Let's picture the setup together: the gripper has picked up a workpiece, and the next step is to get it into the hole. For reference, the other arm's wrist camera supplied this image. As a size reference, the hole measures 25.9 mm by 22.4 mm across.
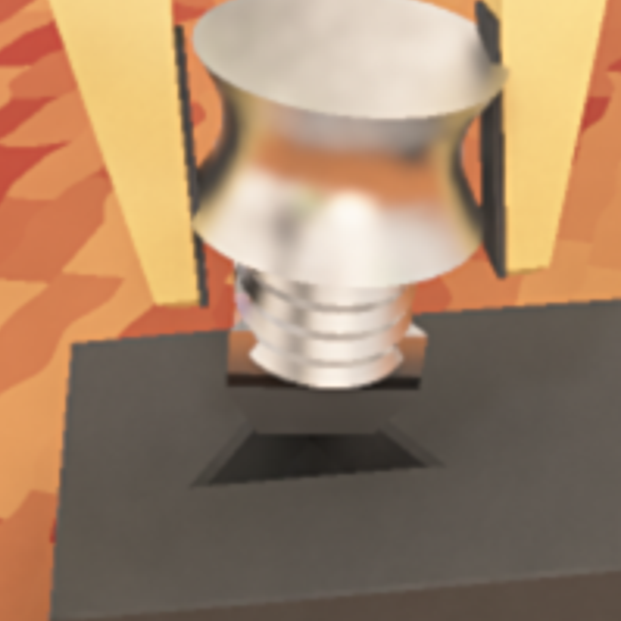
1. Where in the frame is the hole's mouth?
(312, 433)

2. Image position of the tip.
(312, 414)

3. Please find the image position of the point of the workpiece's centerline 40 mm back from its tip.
(346, 94)

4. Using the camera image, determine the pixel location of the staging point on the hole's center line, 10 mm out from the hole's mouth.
(307, 361)

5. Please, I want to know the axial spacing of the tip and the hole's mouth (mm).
4 mm

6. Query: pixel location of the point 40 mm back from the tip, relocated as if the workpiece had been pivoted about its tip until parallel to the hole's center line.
(291, 94)

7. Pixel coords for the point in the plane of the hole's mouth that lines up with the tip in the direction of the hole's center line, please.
(314, 443)

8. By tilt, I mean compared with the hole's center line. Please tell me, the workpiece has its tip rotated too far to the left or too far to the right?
Too far to the left.

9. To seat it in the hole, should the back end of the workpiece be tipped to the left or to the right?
left

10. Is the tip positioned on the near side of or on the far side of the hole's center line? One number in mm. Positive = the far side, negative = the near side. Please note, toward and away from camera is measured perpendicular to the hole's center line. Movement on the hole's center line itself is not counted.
-2

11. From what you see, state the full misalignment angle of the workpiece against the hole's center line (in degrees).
8 degrees
